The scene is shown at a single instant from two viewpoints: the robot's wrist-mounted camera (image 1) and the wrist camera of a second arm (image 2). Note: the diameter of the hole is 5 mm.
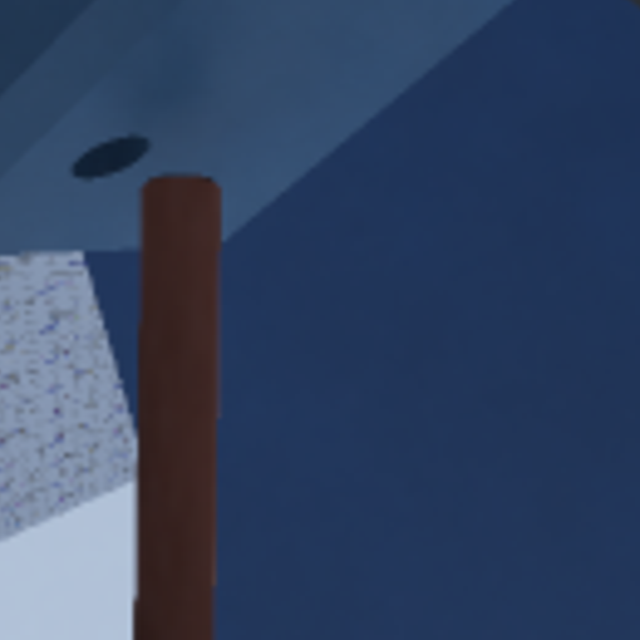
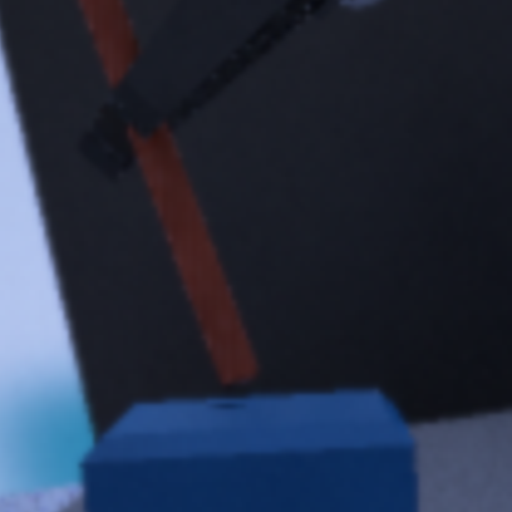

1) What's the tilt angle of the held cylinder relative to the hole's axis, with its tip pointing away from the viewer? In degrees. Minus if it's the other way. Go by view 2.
-14
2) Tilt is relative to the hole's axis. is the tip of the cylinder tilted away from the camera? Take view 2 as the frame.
no
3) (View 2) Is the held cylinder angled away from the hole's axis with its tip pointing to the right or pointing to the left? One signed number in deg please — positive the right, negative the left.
+16
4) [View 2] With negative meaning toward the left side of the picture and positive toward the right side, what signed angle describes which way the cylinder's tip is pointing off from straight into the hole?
+16°
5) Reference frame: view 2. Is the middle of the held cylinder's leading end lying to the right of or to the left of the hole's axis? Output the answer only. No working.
right
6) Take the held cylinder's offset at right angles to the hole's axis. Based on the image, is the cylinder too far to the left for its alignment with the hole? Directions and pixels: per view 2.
No
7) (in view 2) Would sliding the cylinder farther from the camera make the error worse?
No
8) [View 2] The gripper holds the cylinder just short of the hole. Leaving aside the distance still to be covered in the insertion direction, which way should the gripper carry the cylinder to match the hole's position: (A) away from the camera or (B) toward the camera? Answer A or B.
A
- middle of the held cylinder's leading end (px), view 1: [181, 183]
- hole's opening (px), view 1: [110, 157]
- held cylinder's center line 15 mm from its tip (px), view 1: [177, 434]
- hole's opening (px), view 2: [226, 405]
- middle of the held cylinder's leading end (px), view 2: [242, 382]
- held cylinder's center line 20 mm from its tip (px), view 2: [183, 223]
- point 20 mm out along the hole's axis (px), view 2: [214, 236]
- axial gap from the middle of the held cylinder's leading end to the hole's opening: 3.1 mm
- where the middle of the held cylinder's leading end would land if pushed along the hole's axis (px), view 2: [243, 407]
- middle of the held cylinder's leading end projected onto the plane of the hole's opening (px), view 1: [164, 137]
